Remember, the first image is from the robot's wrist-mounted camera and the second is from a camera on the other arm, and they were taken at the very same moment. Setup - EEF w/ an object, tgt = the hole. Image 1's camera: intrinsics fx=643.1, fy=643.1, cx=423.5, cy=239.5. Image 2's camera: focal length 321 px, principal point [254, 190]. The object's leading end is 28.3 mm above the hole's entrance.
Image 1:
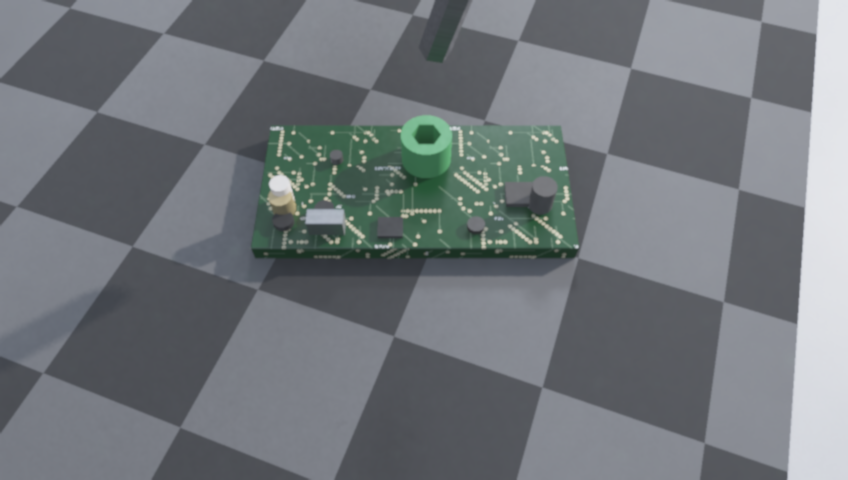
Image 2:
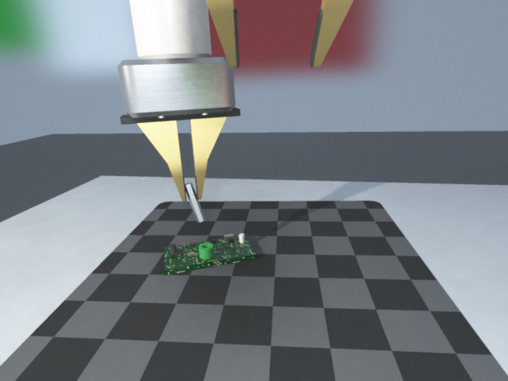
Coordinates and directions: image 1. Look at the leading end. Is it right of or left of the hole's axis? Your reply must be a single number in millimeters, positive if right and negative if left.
1.8
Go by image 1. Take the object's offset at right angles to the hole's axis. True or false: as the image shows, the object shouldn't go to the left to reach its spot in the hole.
False
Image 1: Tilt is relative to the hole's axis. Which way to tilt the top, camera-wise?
Away from the camera.
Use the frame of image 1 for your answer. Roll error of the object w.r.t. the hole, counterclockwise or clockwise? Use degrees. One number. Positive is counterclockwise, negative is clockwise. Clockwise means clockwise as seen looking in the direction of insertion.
0
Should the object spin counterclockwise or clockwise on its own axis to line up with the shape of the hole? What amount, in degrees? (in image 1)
0 degrees
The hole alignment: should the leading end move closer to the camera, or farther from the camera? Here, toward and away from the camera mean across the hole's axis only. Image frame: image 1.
Closer
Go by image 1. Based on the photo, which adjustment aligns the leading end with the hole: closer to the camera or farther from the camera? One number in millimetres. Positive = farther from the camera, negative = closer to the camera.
-2.3
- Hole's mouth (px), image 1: [426, 134]
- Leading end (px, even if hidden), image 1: [434, 51]
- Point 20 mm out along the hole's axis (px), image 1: [426, 82]
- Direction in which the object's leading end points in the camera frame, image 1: [-0.22, 0.34, 0.91]
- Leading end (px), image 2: [201, 221]
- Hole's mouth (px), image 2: [205, 246]
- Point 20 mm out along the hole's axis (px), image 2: [203, 227]
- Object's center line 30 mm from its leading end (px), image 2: [190, 192]
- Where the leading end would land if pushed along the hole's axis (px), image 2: [204, 247]
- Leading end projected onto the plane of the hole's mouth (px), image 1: [432, 128]
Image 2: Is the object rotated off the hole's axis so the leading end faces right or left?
Right
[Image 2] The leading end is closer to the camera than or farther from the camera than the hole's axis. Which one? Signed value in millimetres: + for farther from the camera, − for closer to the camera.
-2.4
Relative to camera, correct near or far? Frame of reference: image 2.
Far
